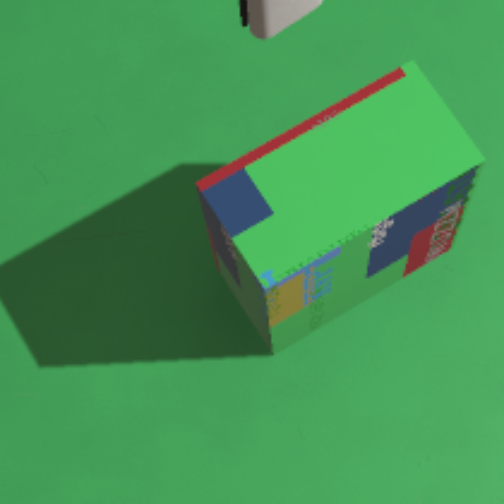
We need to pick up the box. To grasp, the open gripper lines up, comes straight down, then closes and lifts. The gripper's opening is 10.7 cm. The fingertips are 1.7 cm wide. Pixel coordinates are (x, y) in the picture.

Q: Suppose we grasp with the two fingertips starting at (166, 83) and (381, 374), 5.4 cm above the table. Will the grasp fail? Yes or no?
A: No
